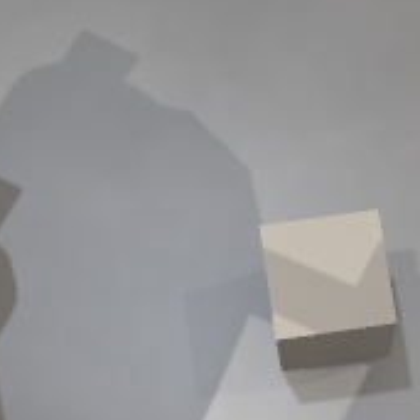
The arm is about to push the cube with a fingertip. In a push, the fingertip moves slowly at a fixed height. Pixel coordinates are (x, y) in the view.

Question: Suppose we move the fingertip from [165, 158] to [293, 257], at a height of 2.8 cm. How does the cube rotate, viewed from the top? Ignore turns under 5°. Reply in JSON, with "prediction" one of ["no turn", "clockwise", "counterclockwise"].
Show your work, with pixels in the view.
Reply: In the view, it goes mostly right.
The center of mass is at [327, 293]. Projected to the push's height, it's at [327, 280].
The push's line passes through the center of mass.
Pushing right, through the center of mass, slides it with almost no turn.
Answer: {"prediction": "no turn"}
